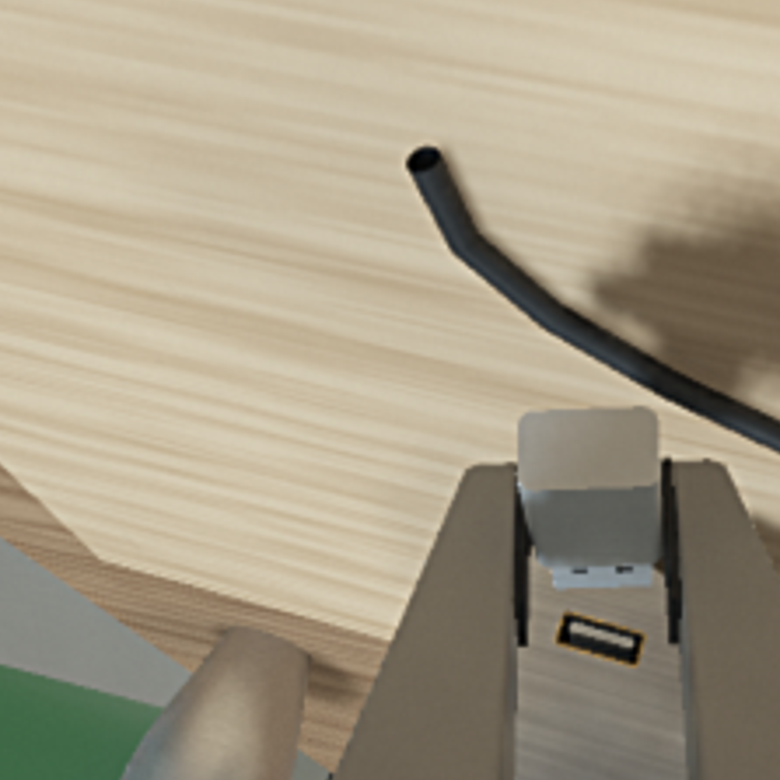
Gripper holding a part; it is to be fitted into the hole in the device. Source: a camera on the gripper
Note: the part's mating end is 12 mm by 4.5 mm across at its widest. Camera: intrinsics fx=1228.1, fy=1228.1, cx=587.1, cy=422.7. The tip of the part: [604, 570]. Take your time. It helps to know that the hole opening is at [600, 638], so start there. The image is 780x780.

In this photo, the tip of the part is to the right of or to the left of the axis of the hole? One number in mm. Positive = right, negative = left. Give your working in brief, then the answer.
Tip at [604, 570], hole at [600, 638]
Gap along the axis ≈ 34.6 mm
Pushed straight in, it lands at [602, 655]
Its miss has a component of 2.5 px right
Scale that way ≈ 6.74 px/mm
Offset = 2.5 / 6.74 = 0.4 mm
Answer: 0.4
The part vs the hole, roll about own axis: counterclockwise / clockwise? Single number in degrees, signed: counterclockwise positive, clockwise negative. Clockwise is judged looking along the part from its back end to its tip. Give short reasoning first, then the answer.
Across its tip, its midline runs from [555, 572] to [652, 569]
Matched to the hole, that would run from [557, 558] to [651, 582]
So it's rolled about 17° counterclockwise
Answer: 17
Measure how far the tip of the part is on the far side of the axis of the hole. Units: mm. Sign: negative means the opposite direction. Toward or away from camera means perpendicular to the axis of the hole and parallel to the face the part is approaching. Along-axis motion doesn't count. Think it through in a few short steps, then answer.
Tip at [604, 570], hole at [600, 638]
Gap along the axis ≈ 34.6 mm
Pushed straight in, it lands at [602, 655]
Its miss has a component of 16.6 px to the near side
Scale that way ≈ 6.53 px/mm
Offset = 16.6 / 6.53 = 2.5 mm
Answer: -2.5
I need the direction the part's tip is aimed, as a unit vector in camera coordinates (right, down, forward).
[0.06, 0.48, 0.87]
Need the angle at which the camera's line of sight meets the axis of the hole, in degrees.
18°
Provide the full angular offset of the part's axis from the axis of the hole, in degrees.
3°
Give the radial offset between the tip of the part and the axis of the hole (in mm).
2.6 mm
